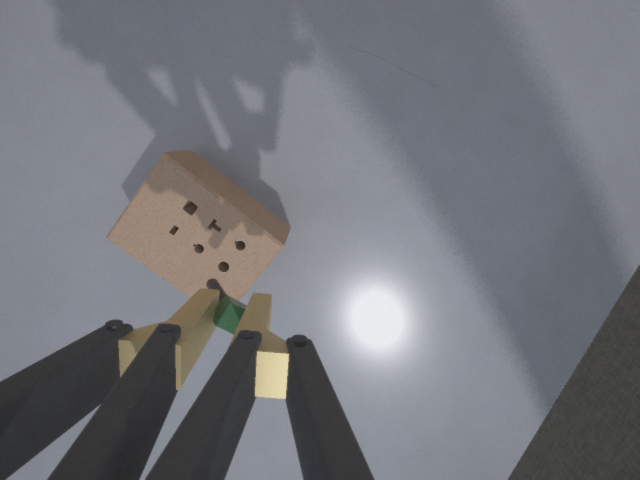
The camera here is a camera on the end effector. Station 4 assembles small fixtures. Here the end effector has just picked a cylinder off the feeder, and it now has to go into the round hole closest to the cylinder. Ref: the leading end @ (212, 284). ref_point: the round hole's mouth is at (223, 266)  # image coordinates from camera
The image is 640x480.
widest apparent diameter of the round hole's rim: 11 px
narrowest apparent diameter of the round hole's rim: 10 px
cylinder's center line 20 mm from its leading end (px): (223, 301)
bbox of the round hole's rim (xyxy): [218, 261, 229, 272]
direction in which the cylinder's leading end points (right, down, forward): [-0.44, -0.25, 0.86]
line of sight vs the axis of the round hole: 23 degrees
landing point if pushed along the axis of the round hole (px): (225, 267)
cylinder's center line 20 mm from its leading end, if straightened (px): (198, 302)
